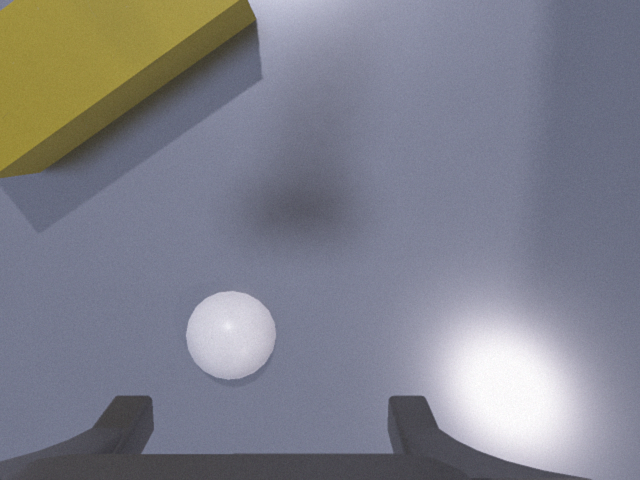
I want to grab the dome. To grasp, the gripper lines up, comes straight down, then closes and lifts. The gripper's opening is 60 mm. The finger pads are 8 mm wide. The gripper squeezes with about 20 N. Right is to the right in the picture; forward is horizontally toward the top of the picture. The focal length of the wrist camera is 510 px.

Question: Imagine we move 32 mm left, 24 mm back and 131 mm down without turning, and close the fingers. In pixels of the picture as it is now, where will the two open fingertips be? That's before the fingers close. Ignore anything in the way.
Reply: [171, 320] and [287, 320]

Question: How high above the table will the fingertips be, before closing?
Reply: 11 mm

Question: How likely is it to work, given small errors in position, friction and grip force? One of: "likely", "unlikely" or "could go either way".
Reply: could go either way

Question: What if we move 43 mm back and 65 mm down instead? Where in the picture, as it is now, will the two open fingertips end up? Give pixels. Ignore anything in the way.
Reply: [210, 424] and [360, 424]

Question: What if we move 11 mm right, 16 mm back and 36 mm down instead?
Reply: [222, 398] and [402, 398]

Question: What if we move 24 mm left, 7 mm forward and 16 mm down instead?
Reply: [85, 360] and [296, 360]

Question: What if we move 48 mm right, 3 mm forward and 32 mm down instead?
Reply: [336, 350] and [523, 351]

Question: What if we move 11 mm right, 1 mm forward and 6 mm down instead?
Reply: [202, 397] and [426, 397]

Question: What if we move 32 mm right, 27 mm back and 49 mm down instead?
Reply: [288, 409] and [453, 409]
